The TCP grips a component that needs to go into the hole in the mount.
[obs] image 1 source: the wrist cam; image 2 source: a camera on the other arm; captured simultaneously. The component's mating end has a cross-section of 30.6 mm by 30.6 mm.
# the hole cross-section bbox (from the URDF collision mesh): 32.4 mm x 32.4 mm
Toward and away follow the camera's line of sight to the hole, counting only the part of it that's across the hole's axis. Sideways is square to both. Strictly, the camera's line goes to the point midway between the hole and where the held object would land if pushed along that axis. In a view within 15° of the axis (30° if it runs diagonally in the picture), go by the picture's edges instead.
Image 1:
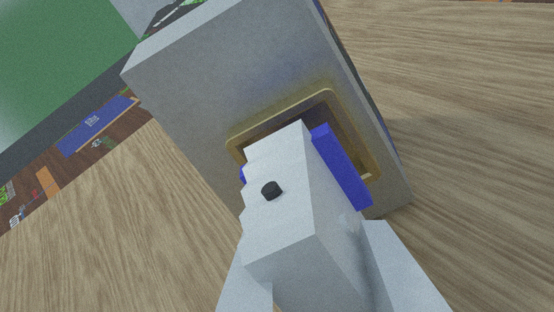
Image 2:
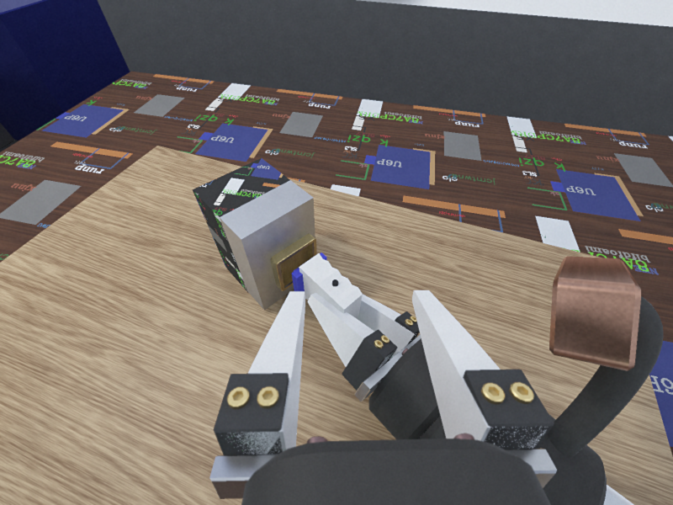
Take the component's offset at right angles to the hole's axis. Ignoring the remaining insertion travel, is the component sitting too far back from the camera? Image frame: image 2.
No.
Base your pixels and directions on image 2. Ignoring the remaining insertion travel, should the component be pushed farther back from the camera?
Yes.
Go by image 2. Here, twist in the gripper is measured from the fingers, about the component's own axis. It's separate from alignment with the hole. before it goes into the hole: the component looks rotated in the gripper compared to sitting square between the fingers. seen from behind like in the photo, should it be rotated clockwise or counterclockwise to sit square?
clockwise
